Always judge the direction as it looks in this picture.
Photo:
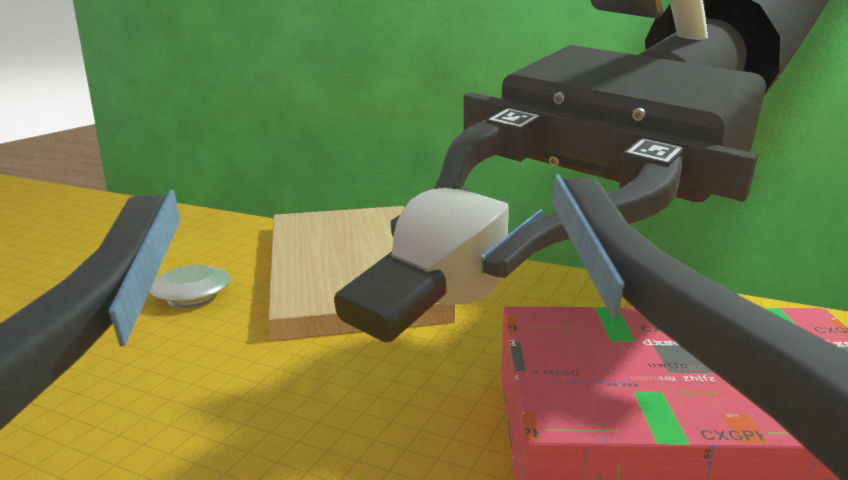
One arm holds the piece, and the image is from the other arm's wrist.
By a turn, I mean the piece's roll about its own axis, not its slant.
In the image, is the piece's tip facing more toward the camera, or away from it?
Toward
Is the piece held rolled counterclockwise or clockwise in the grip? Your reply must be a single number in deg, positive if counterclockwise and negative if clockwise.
0
